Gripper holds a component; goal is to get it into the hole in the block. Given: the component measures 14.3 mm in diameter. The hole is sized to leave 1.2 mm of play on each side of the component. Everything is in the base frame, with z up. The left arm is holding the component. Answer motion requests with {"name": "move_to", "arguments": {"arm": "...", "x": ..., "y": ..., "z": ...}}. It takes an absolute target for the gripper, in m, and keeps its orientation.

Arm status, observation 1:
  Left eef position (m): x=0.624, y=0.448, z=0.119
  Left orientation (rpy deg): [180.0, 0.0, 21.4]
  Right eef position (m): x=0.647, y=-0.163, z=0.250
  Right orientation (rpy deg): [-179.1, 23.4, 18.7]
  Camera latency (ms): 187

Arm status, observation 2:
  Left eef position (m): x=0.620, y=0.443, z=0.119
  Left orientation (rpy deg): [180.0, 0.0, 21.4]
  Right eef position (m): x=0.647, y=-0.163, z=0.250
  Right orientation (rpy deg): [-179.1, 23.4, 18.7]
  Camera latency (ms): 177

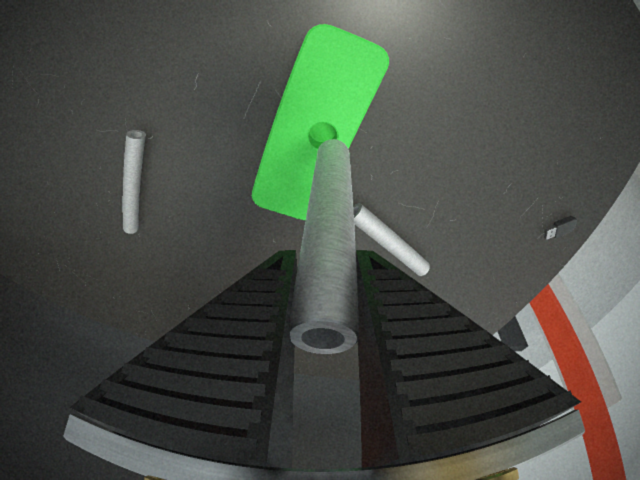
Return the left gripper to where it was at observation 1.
{"name": "move_to", "arguments": {"arm": "left", "x": 0.624, "y": 0.448, "z": 0.119}}
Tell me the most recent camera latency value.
177 ms
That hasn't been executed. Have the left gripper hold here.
{"name": "move_to", "arguments": {"arm": "left", "x": 0.620, "y": 0.443, "z": 0.119}}
